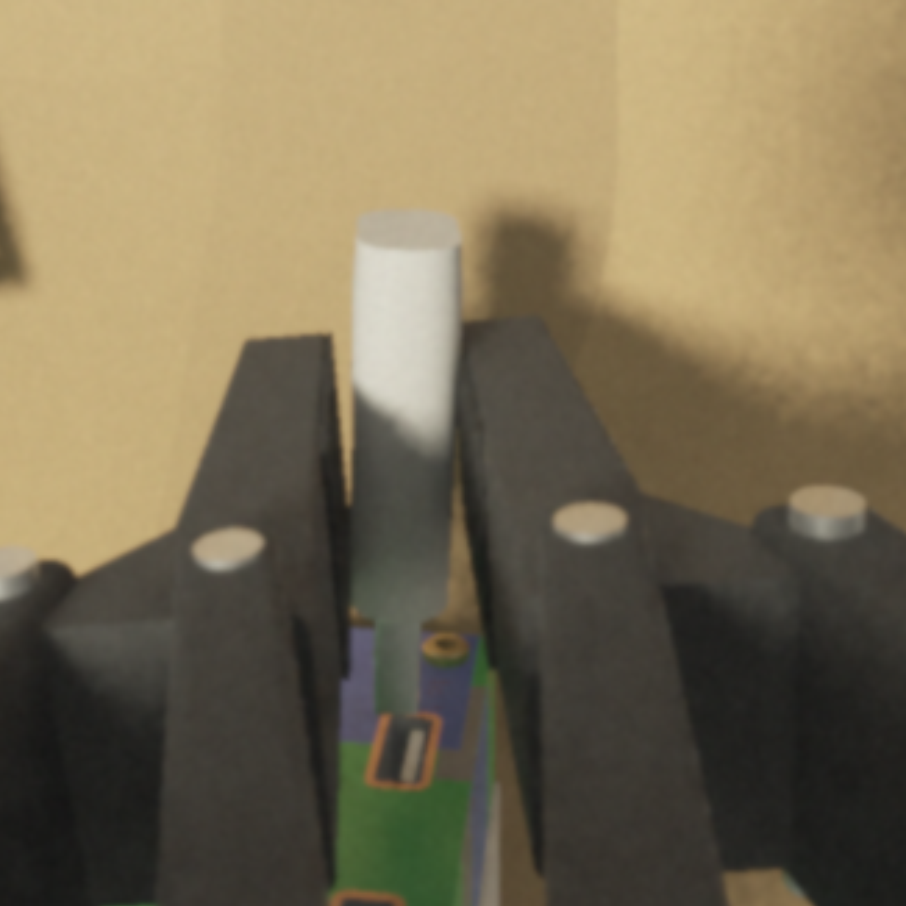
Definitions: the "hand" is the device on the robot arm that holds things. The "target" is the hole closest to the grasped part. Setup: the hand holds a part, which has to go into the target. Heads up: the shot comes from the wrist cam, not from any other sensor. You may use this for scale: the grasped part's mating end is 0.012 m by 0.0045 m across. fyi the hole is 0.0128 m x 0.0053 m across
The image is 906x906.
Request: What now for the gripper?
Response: Swing the part's tail end 3° left, pivoting on its tip. Turn it 10° clockwise, as seen from its tail end. Move the part 0.9 mm right and 2.2 mm to the far side. Then guide it straight in.

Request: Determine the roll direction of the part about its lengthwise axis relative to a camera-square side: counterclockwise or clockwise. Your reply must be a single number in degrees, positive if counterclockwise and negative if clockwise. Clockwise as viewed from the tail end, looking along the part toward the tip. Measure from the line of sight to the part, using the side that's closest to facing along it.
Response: +3

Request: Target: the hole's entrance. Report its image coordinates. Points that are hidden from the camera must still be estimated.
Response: (404, 749)

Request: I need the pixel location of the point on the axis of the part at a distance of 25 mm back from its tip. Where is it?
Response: (400, 473)

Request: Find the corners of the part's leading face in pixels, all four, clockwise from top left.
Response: (372, 653), (413, 654), (417, 717), (374, 716)

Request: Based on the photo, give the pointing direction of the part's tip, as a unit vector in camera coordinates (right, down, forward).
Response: [-0.01, 0.93, 0.36]

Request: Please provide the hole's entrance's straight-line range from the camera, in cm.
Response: 16.0 cm

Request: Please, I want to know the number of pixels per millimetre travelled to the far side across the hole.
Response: 5.2

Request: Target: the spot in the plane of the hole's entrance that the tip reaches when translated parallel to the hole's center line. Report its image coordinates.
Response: (397, 760)

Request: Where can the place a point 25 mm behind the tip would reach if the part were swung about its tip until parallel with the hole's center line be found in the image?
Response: (387, 470)

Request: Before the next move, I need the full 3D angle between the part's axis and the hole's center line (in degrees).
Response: 4
